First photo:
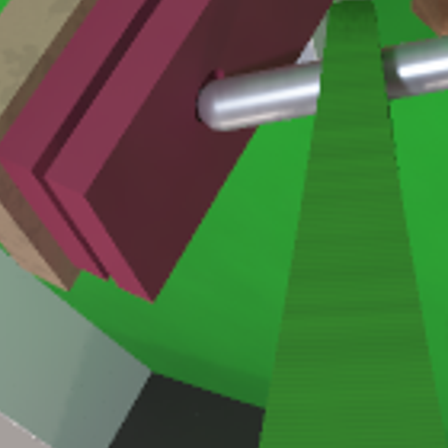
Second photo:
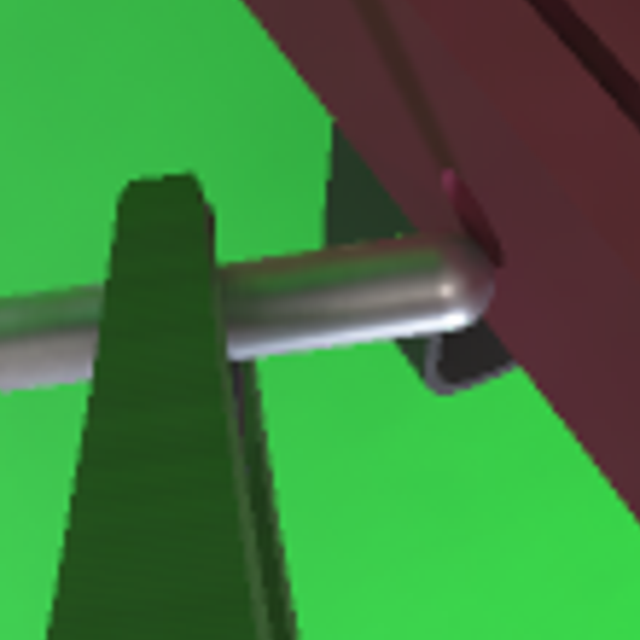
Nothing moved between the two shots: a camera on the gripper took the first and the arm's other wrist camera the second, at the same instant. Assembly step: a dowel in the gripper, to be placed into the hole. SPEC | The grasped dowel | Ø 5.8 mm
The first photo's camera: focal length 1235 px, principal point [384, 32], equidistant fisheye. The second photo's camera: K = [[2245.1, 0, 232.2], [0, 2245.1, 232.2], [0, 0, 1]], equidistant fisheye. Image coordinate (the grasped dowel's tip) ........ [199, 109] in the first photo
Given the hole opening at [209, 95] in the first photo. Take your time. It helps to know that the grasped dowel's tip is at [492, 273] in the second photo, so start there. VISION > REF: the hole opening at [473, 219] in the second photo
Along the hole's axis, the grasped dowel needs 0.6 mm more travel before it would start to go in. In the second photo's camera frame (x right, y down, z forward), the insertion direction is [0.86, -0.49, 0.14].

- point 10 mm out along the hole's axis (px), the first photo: [286, 125]
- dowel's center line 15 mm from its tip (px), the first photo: [329, 84]
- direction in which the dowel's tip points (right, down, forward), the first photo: [-0.97, 0.19, 0.13]
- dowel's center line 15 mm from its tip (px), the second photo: [244, 309]
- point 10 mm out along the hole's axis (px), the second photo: [324, 304]
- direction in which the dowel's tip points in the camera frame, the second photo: [0.95, -0.15, -0.28]
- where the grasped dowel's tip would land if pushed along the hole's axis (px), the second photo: [501, 268]
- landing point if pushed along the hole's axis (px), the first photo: [194, 107]

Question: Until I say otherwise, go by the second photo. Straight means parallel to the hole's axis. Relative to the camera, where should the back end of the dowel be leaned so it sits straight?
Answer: Toward the camera

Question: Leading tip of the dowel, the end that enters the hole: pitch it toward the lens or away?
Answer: Away

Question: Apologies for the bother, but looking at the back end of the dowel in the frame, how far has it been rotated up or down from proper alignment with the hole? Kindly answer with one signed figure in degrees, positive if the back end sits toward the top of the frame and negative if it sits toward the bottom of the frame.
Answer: +21.1°

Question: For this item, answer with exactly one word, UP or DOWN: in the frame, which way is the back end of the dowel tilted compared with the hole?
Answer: UP
